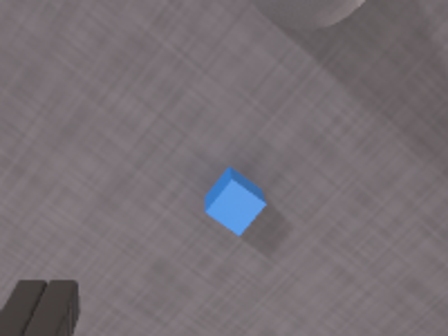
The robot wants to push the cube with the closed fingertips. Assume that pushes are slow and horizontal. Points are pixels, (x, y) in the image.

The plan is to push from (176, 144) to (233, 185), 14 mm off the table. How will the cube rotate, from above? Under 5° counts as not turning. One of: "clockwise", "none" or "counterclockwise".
clockwise

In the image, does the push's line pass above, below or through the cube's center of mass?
Above it

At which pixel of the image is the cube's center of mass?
(234, 200)

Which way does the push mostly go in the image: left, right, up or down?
right
